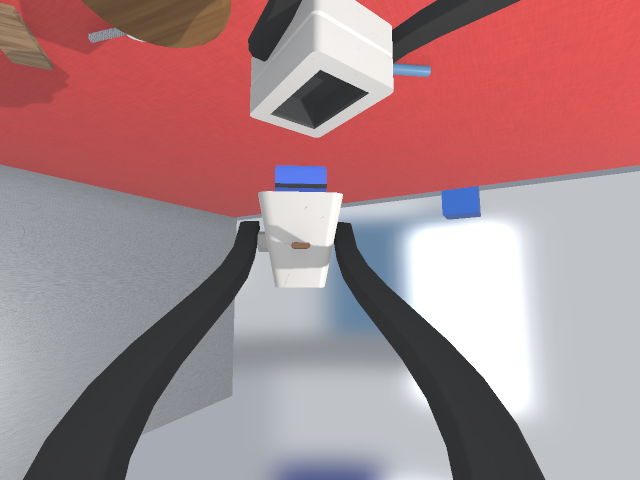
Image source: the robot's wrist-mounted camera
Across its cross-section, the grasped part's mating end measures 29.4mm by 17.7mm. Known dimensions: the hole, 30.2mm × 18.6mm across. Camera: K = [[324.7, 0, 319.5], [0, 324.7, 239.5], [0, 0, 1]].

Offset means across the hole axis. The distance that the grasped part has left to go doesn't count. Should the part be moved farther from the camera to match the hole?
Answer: No
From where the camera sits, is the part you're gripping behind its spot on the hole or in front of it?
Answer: Behind
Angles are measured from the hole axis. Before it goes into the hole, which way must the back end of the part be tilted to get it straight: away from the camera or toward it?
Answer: The back end must be tilted 4.9° toward the camera.
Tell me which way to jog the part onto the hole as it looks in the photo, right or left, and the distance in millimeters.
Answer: Right, 5.8 millimeters
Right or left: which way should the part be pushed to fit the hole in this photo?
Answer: It should be pushed to the right.
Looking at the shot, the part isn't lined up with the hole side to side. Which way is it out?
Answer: Left
